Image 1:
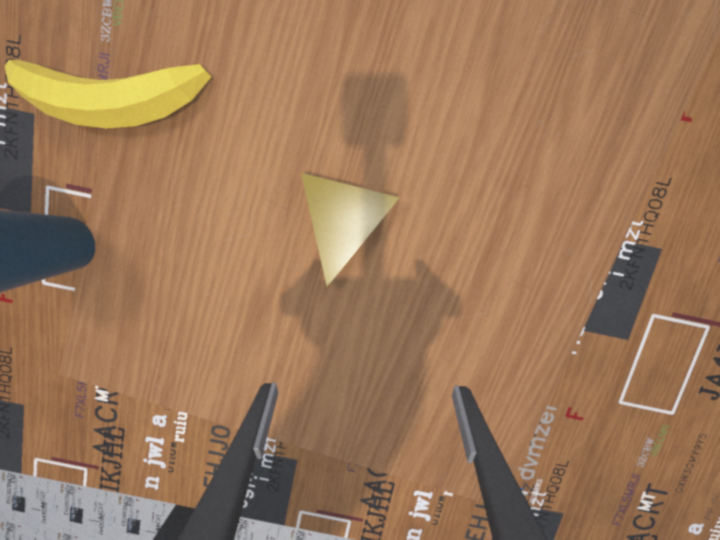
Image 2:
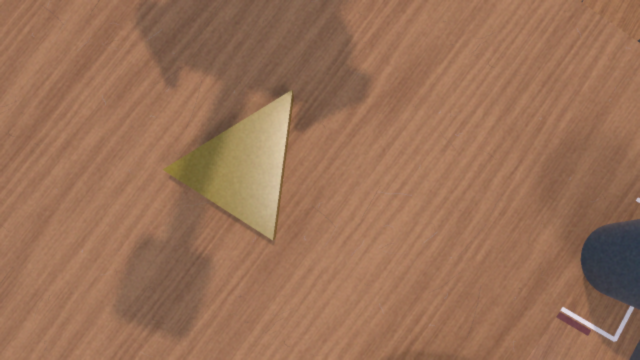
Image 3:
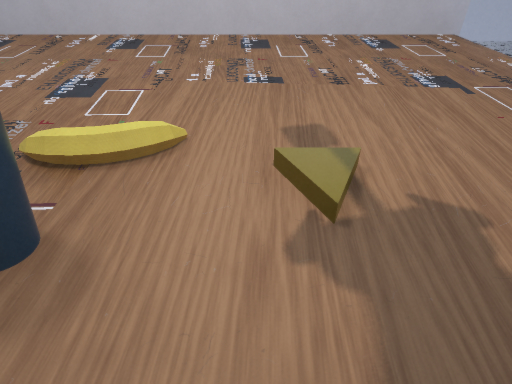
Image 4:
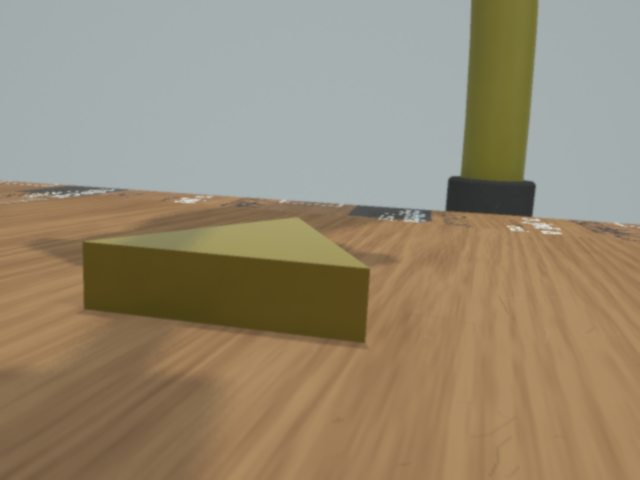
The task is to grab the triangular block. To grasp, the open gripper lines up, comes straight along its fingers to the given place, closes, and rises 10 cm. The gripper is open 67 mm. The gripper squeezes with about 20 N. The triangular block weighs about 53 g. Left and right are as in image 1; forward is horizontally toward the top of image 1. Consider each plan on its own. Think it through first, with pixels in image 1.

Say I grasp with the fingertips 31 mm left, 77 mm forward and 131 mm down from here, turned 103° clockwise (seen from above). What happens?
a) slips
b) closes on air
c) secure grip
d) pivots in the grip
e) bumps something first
Open fingertips: (314, 243) and (333, 153)
Their height above the table: 26 mm
Way in: clear.
Between the pads: nothing. They close 6 mm short of it.
Answer: b

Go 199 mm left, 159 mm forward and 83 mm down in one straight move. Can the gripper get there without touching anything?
Path of the gripper's tip: (364, 388) to (15, 47)
Height above the table: 157 mm to 74 mm
Nothing is in the way.
Answer: Yes

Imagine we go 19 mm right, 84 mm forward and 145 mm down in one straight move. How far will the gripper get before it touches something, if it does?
Path of the gripper's tip: (364, 388) to (390, 191)
Height above the table: 157 mm to 11 mm
After 160 mm, a finger hits the triangular block at (345, 200).
Answer: About 160 mm
